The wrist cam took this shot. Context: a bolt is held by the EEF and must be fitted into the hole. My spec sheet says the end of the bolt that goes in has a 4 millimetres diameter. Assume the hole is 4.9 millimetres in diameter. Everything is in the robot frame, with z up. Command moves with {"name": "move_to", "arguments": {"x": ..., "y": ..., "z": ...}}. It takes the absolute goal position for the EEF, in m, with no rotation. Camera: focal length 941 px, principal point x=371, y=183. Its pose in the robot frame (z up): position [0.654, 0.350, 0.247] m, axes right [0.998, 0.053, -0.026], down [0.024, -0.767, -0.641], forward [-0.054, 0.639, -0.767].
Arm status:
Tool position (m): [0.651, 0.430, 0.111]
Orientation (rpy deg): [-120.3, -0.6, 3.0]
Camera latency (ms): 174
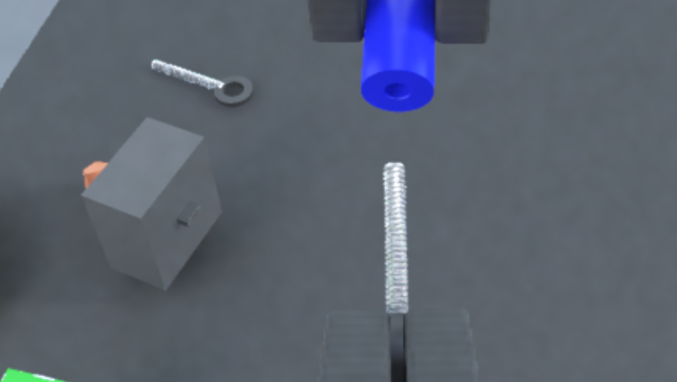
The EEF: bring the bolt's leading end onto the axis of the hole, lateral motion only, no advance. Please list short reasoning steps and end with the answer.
Now at [0.651, 0.430, 0.111]
Move by [0.000, 0.000, -0.001]
x: 0.651 + 0.000 = 0.651
y: 0.430 + 0.000 = 0.430
z: 0.111 - 0.001 = 0.110
So: {"name": "move_to", "arguments": {"x": 0.651, "y": 0.430, "z": 0.110}}

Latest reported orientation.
[-120.3, -0.6, 3.0]
